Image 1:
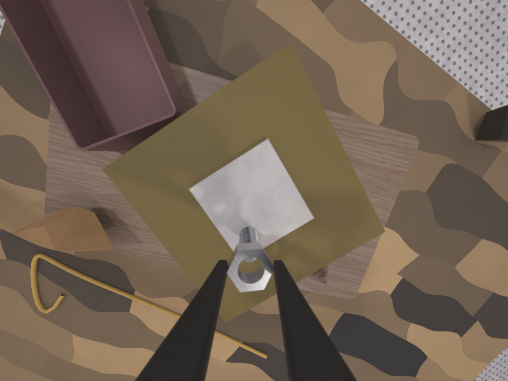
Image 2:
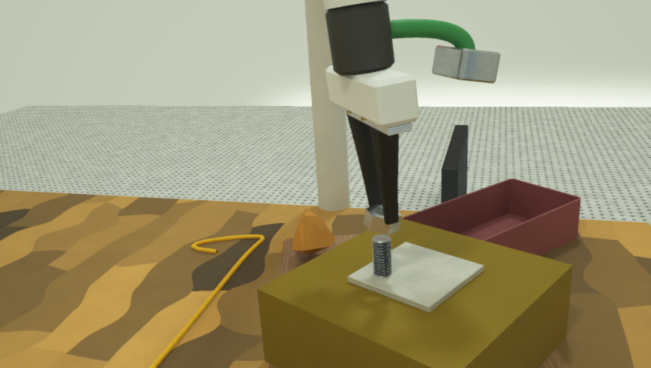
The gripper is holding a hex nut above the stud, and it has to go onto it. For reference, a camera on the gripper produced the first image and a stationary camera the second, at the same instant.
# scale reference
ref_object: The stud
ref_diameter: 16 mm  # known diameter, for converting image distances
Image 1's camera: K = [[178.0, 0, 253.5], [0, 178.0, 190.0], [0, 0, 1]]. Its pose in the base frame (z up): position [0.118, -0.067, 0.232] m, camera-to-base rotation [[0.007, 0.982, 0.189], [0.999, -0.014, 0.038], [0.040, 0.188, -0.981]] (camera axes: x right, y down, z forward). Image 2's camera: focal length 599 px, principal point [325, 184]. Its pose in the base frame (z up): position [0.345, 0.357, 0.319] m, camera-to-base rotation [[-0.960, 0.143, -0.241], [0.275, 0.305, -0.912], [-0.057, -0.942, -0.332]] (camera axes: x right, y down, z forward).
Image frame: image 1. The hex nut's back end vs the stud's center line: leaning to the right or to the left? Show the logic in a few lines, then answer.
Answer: Leading end at [249, 261]
10 mm back along its center line: [250, 267]
If it were straight, that would be at [249, 270]
The difference has a component of 1.4 px to the right
At about 1.58 px/mm, that's 1.4 / 1.58 = 0.9 mm
Its back end leans asin(0.9 / 10) = 5° that way, so its leading end points to the left
=> Right
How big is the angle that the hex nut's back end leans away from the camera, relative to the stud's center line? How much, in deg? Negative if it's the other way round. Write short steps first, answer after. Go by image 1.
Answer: If it were straight, the hex nut would be seen about 33° from end-on
It's seen about 24° from end-on
Its back end leans 33 - 24 = 9° nearer to the camera, so its leading end points further from the camera
=> -9
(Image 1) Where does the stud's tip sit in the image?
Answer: [248, 253]
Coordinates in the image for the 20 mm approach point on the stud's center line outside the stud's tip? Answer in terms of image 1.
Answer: [249, 270]
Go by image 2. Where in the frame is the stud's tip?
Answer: [381, 238]
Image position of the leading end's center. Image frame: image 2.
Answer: [381, 226]
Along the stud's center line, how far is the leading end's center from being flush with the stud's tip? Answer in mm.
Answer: 10.2 mm
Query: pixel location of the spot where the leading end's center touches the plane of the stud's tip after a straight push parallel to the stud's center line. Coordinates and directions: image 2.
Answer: [381, 238]
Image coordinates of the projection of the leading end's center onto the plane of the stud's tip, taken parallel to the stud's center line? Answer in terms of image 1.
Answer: [248, 253]
